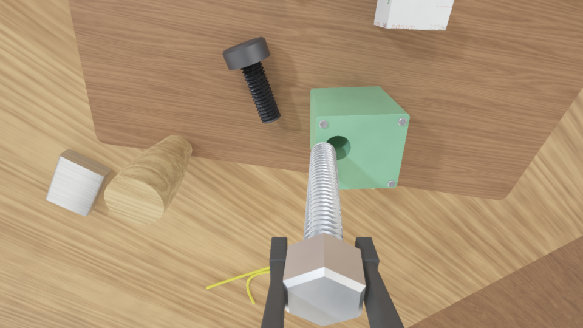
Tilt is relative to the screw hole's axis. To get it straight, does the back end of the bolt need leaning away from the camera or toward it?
Away from the camera

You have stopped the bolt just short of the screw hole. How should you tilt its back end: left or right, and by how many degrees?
Right, 5.1°

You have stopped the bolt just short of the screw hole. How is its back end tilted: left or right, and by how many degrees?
Left, 5.1°

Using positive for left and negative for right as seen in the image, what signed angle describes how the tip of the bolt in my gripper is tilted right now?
-5.1°

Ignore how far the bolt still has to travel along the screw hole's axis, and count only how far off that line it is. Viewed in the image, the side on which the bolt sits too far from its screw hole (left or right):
Left

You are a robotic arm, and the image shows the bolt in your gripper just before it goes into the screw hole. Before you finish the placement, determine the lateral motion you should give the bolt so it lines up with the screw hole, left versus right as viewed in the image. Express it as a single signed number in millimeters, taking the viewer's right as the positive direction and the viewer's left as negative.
+11.3 mm
